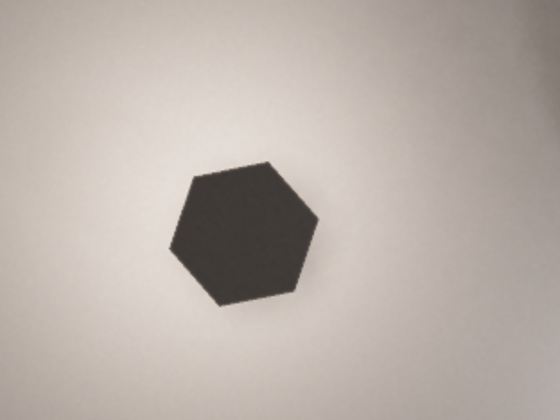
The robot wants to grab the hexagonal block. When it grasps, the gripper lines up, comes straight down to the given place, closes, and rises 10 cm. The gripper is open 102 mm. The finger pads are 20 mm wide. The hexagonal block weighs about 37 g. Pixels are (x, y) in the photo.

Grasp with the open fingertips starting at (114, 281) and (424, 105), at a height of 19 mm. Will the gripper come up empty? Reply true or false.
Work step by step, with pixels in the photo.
Way in: clear.
The fingers overlap it by 23 mm from their tips.
Width at the pads: 34 mm
Once gripped, the pads press on it head-on.
Weight: about 37 g
Center of mass: (245, 233), 8 mm horizontally from the middle of where it's gripped
The pads can hold that.
Answer: false
